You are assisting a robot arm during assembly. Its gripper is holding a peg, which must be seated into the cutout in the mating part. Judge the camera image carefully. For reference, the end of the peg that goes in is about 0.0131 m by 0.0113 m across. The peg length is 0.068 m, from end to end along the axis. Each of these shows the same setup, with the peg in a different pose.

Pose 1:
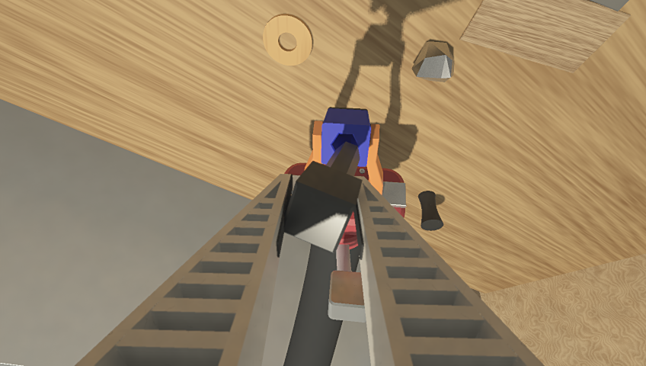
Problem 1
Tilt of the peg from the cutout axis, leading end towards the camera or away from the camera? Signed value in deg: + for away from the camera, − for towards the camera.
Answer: 5
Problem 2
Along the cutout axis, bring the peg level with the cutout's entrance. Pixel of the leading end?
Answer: (348, 145)
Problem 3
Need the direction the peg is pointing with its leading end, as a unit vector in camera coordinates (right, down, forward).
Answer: [0.22, -0.38, 0.90]

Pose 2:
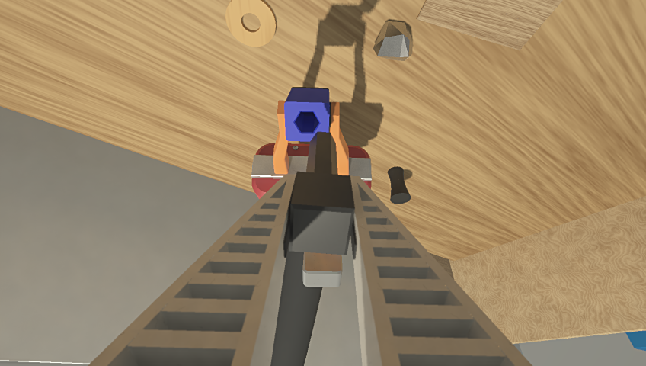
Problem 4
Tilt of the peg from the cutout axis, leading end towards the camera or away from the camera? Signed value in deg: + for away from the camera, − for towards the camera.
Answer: 0
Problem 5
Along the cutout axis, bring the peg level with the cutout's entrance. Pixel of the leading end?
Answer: (323, 123)
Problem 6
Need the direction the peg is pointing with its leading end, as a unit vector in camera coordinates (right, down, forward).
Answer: [0.01, -0.52, 0.86]

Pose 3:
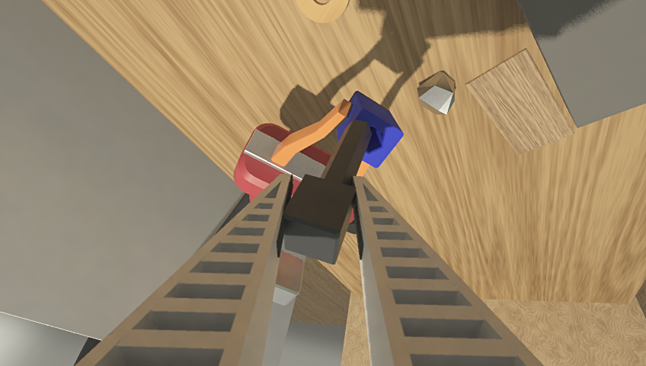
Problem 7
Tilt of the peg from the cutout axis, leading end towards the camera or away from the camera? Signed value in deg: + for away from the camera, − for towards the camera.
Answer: -4
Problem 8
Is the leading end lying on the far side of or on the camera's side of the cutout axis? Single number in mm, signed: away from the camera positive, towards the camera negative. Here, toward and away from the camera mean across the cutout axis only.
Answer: -9.4
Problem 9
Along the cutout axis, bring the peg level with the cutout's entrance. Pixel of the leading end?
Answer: (357, 126)
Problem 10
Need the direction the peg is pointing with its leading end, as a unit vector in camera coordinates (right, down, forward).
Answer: [0.32, -0.64, 0.70]

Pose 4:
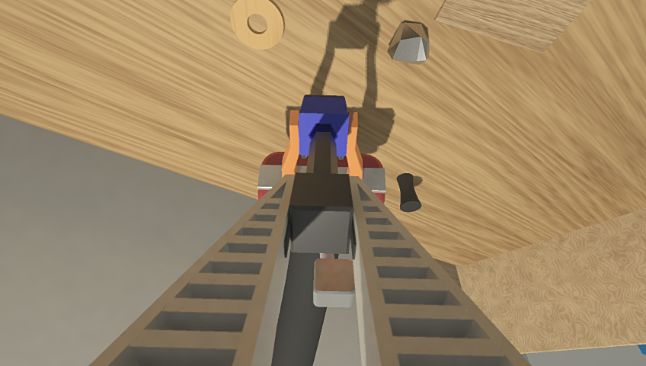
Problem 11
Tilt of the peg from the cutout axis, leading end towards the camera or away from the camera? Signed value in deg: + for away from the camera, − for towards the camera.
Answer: 0
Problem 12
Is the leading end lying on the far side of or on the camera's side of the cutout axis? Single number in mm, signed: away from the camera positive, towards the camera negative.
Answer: 0.0
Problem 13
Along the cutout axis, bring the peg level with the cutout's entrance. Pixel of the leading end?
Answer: (323, 135)
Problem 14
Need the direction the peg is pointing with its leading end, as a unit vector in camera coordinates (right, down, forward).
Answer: [0.01, -0.52, 0.86]

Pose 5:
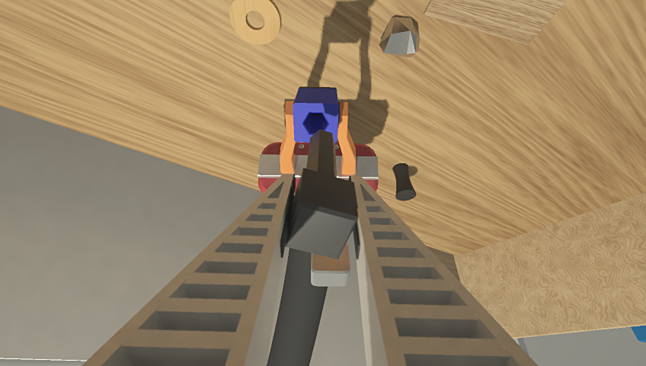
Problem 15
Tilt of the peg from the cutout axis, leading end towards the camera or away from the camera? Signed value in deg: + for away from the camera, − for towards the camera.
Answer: 0
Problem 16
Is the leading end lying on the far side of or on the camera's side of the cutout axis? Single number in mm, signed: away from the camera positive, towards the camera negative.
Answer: -1.0
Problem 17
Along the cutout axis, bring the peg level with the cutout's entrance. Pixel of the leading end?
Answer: (323, 122)
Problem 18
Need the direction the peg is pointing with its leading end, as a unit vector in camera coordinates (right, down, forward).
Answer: [0.01, -0.53, 0.85]
